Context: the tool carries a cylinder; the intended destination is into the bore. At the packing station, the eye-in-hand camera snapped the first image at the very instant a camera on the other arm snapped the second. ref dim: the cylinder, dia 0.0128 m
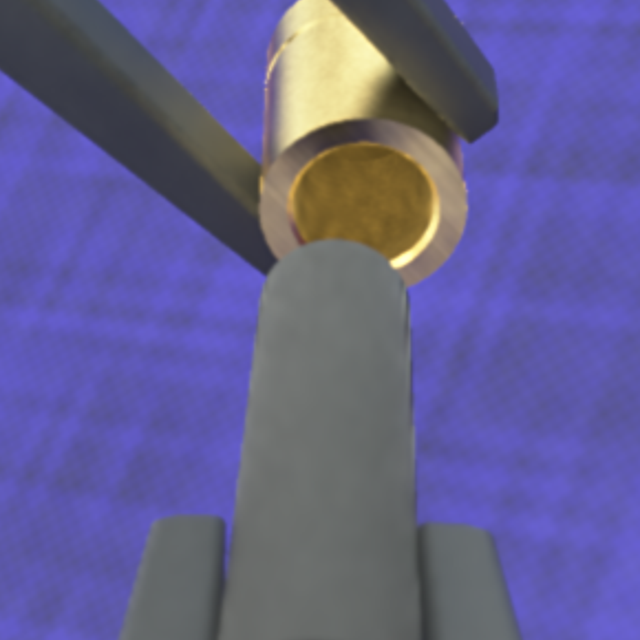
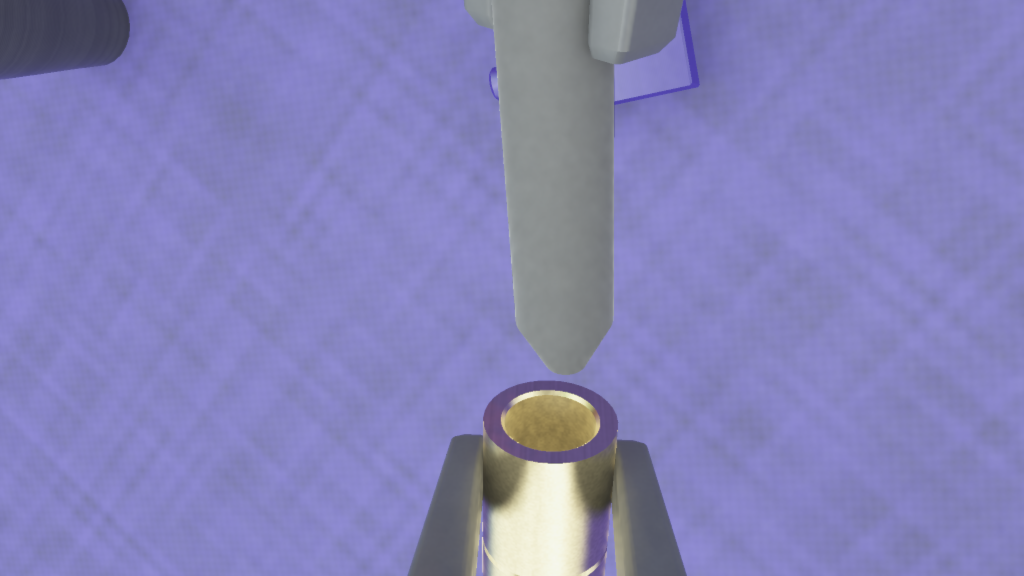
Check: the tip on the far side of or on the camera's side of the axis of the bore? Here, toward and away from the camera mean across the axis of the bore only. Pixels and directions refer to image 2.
camera's side

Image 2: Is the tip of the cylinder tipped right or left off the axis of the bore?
right

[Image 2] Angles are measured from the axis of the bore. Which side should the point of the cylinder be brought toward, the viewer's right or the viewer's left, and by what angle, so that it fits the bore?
The viewer's left, 4°

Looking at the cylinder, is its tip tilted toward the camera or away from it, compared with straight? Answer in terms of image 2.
away

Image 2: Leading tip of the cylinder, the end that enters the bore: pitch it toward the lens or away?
Toward the lens
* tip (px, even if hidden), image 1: (336, 271)
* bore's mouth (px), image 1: (363, 209)
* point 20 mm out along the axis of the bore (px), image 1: (367, 329)
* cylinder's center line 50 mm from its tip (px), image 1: (322, 578)
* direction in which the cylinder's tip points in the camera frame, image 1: [0.07, -0.37, 0.93]
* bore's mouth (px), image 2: (550, 419)
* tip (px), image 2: (566, 360)
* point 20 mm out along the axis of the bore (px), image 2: (556, 299)
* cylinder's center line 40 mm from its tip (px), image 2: (556, 88)
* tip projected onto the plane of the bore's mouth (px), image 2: (562, 428)
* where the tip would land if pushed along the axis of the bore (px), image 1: (335, 205)
